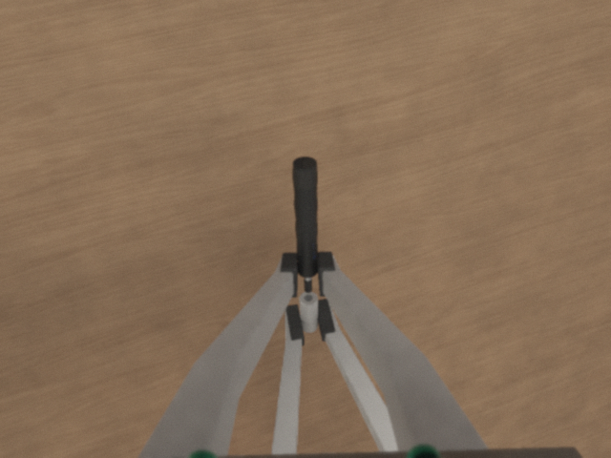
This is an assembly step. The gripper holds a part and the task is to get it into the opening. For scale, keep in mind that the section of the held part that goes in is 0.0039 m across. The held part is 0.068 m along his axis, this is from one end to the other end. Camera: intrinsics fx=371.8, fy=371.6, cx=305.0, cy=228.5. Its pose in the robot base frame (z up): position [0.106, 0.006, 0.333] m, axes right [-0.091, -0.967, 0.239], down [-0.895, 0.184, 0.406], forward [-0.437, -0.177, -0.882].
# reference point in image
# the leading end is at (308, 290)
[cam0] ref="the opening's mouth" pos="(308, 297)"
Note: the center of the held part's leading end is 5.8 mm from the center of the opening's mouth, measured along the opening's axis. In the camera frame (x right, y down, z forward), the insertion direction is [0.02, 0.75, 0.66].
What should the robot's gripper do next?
It's lined up and straight, so guide it straight in.
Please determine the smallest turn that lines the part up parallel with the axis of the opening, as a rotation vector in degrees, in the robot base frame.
[0, 0, 0]
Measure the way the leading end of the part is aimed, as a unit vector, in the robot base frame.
[-0.96, 0.00, -0.27]
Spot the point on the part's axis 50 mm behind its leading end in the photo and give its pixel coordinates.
(305, 204)
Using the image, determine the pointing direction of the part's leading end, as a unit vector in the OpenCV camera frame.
[0.02, 0.75, 0.66]
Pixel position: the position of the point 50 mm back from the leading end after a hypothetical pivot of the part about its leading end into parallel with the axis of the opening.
(305, 204)
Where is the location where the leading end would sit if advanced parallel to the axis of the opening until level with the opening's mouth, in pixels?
(308, 297)
